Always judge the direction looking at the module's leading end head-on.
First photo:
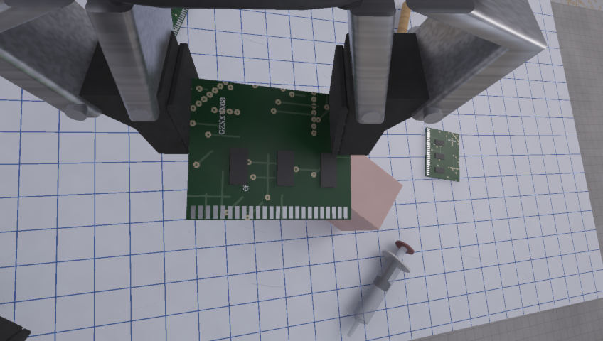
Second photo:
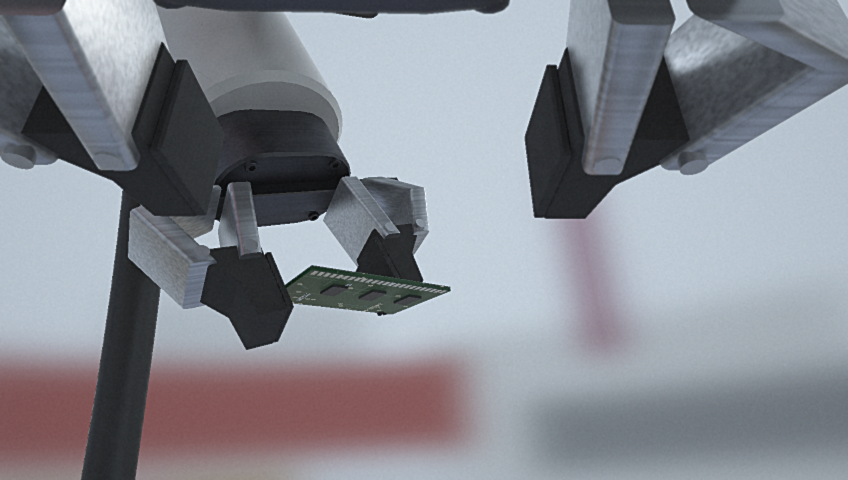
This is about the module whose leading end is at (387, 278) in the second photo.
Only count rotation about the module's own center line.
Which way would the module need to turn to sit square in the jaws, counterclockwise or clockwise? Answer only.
counterclockwise
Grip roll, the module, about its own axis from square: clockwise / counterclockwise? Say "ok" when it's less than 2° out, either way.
clockwise
